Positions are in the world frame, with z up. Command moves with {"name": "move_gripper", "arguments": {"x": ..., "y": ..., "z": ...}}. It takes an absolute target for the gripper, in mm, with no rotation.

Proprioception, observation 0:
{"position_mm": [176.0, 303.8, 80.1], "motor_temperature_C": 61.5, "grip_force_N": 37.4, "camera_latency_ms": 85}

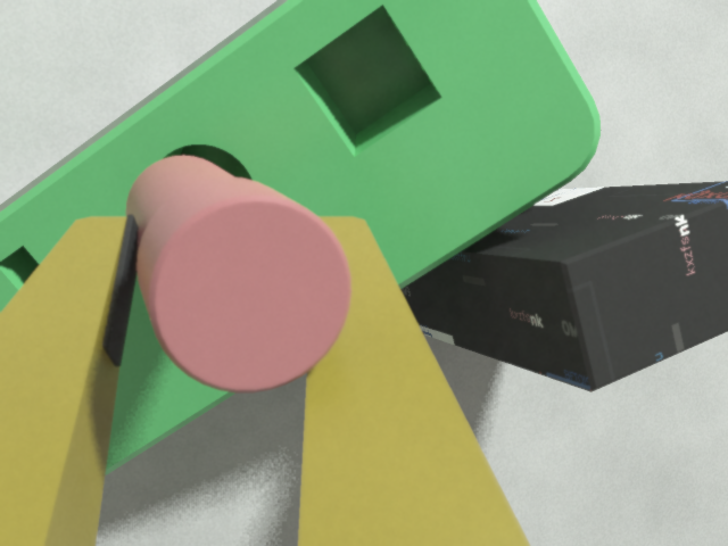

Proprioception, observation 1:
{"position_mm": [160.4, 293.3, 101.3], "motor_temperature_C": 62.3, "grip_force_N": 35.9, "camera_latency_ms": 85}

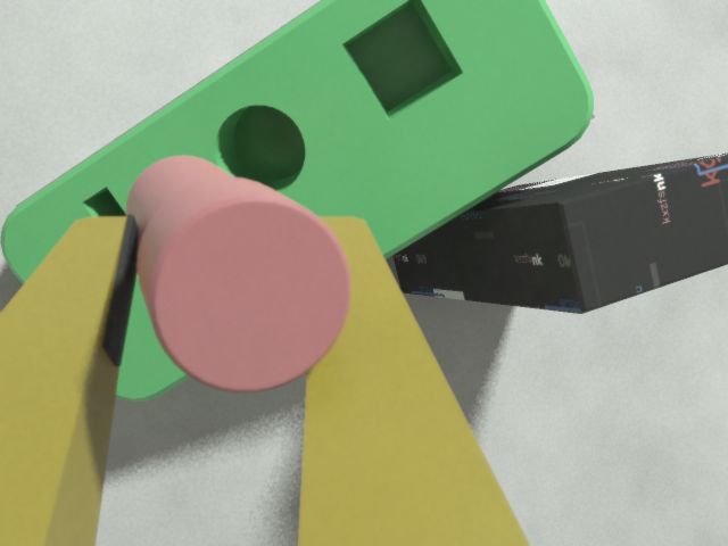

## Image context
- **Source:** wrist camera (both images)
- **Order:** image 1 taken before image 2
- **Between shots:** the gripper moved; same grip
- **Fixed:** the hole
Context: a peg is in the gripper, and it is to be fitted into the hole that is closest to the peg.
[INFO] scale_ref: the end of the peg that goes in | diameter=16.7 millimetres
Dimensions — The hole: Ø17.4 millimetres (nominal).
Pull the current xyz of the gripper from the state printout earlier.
[160.4, 293.3, 101.3]

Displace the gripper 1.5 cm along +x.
{"name": "move_gripper", "arguments": {"x": 175.4, "y": 293.3, "z": 101.3}}

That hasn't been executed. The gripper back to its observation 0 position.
{"name": "move_gripper", "arguments": {"x": 176.0, "y": 303.8, "z": 80.1}}

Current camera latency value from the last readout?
85 ms
